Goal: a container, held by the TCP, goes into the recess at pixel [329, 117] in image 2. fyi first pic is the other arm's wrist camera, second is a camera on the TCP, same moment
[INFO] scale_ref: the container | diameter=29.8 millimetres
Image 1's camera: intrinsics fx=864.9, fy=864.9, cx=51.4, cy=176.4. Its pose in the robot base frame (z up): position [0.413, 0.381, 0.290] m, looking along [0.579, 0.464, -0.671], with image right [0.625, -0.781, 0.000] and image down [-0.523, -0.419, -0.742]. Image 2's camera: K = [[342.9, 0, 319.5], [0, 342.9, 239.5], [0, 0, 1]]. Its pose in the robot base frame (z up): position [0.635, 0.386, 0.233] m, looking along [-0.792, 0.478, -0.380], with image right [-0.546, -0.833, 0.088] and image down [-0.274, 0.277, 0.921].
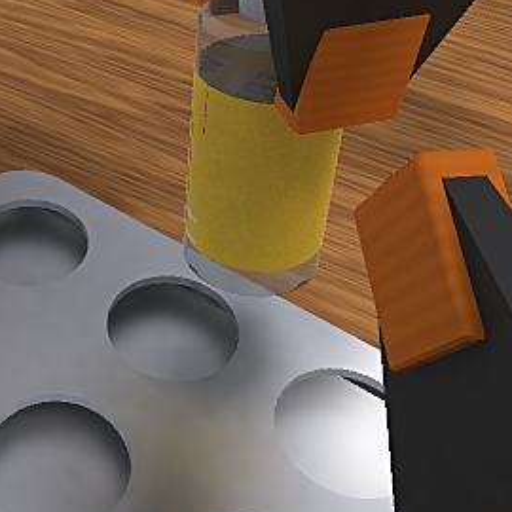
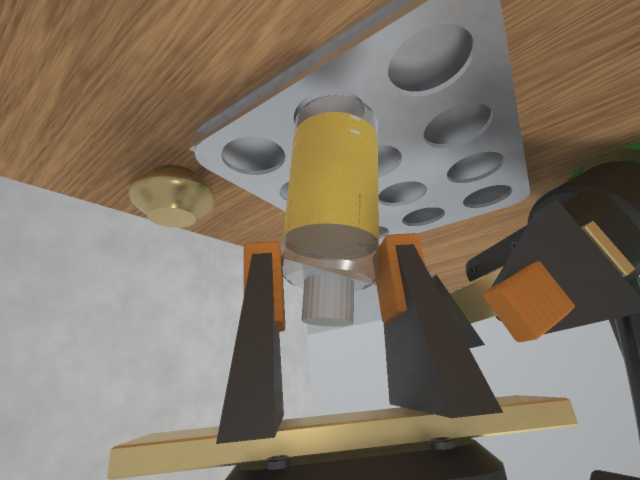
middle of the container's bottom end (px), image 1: [248, 259]
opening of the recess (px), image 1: [172, 325]
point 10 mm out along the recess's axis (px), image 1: [176, 298]
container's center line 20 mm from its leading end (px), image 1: [257, 186]
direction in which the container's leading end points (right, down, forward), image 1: [0.03, 0.83, 0.56]
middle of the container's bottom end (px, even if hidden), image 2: [336, 122]
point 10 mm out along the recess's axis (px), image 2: [331, 136]
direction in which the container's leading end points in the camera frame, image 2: [0.05, -0.92, 0.39]
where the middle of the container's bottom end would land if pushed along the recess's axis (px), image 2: [331, 86]
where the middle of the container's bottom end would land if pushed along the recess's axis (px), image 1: [237, 309]

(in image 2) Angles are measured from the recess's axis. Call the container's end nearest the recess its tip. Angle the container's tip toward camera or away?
toward

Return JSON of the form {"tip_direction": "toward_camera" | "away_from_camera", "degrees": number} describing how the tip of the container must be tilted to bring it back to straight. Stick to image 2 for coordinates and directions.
{"tip_direction": "toward_camera", "degrees": 2}

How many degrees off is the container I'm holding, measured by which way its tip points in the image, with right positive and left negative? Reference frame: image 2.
8°

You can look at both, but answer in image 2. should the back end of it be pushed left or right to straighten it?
right

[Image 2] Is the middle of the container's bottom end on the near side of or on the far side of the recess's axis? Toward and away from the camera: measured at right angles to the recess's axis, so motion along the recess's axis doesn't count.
near side

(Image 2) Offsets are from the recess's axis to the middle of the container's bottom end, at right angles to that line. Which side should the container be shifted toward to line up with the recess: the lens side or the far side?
the far side

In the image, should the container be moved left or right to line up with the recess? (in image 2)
Left

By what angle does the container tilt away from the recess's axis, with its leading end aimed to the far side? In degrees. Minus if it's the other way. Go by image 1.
-7

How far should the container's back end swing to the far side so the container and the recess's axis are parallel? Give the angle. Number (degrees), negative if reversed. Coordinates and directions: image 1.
-7
